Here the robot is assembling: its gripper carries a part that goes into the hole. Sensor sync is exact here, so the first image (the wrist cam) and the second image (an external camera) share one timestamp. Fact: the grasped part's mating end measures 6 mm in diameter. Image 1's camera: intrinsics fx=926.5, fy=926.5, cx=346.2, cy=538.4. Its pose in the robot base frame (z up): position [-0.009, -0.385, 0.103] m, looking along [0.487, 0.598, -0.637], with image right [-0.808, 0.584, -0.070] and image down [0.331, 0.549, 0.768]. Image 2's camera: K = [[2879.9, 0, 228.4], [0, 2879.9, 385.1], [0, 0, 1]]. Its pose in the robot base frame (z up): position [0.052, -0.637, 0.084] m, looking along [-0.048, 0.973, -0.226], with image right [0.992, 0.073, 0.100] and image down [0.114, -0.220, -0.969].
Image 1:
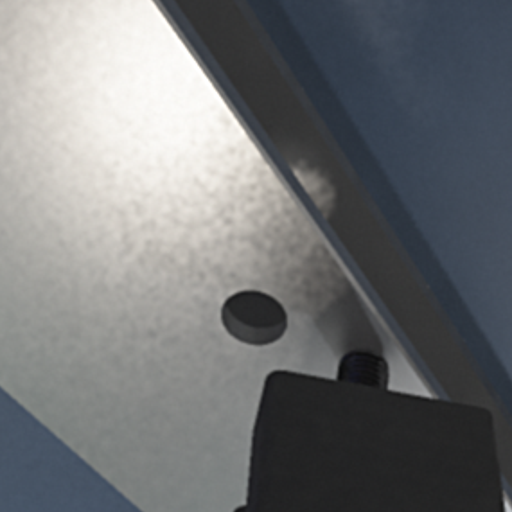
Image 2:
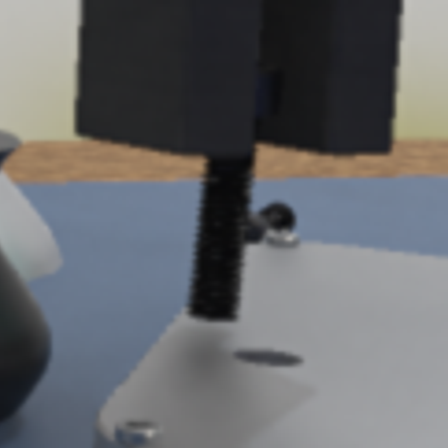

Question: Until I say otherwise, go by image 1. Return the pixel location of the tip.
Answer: [364, 368]
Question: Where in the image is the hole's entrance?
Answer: [254, 318]
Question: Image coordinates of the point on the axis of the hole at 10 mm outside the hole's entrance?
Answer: [241, 377]
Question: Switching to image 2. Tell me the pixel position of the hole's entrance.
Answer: [267, 357]
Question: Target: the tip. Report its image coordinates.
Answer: [212, 316]
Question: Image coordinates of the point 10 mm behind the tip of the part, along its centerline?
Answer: [222, 226]
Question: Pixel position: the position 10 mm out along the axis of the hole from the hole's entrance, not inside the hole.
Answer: [277, 264]
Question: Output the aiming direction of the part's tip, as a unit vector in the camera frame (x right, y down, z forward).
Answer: [-0.11, 0.96, 0.24]
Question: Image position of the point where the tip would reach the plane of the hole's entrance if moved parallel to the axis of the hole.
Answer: [210, 328]
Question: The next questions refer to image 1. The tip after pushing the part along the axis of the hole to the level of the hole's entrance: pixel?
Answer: [364, 360]
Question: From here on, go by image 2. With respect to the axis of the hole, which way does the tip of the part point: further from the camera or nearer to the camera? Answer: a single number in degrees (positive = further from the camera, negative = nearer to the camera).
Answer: 1
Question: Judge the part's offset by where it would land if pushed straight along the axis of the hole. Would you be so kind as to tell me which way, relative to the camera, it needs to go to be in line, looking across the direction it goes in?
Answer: Toward the camera
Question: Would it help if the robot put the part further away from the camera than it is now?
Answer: No
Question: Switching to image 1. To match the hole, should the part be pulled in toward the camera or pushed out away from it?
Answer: Pulled in
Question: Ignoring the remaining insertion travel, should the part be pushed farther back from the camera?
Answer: No.
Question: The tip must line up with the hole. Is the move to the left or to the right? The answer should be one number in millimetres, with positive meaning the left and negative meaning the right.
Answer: 13.0
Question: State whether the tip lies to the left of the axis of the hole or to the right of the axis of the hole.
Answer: right
